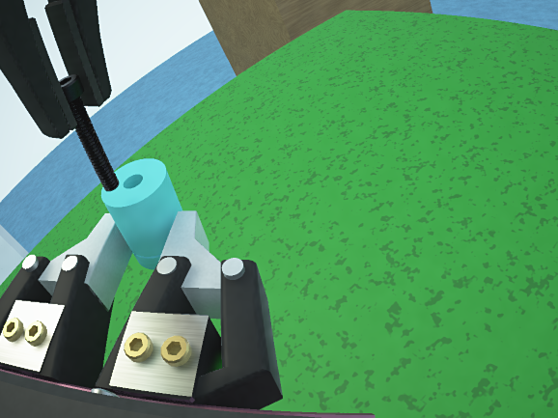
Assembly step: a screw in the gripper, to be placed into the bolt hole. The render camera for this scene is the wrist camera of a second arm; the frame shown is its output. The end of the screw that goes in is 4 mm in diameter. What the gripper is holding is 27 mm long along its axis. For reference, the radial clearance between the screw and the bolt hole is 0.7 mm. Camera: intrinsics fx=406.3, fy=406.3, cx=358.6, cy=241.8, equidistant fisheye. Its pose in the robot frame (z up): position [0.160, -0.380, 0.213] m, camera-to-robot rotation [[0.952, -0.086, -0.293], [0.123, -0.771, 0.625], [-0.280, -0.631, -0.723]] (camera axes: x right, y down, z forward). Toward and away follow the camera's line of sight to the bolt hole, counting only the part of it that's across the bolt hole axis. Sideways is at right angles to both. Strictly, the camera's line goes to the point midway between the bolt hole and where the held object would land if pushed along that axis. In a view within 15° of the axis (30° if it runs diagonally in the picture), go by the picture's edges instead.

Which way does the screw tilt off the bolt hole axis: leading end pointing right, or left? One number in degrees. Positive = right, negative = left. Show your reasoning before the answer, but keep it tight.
Leading end at [112, 186]
20 mm back along its center line: [77, 112]
If it were straight, that would be at [78, 112]
The difference has a component of 0.9 px left
At about 4.87 px/mm, that's 0.9 / 4.87 = 0.2 mm
Its back end leans asin(0.2 / 20) = 1° that way, so its leading end points right
So: 1
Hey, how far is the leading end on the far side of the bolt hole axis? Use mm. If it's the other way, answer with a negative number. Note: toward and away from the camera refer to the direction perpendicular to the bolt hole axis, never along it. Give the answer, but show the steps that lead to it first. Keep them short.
Leading end at [112, 186], bolt hole at [132, 181]
Gap along the axis ≈ 4.1 mm
Pushed straight in, it lands at [118, 199]
Its miss has a component of 8.8 px to the near side
Scale that way ≈ 2.29 px/mm
Offset = 8.8 / 2.29 = 3.8 mm
So: -3.8
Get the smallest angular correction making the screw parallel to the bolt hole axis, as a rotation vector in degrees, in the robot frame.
[-1, 0, 0]
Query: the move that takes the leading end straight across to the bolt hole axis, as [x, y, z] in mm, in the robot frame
[0.5, 6.3, -0.3]
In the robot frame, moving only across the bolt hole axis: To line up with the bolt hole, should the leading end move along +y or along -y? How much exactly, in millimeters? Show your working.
Move right ≈ 5.0 mm, along [0.64, 0.74, -0.21]
Move to the far side ≈ 3.8 mm, along [-0.71, 0.68, 0.18]
y: 5.0 × 0.74 + 3.8 × 0.68 = 6.3 mm
So: +y, 6.3 mm
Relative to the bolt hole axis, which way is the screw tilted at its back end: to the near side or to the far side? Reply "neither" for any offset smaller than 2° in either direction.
neither
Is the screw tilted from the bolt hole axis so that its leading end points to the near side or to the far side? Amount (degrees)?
0°
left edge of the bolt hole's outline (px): [123, 186]
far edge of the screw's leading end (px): [110, 182]
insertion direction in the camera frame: [0.00, 0.65, 0.76]
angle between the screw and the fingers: 0°
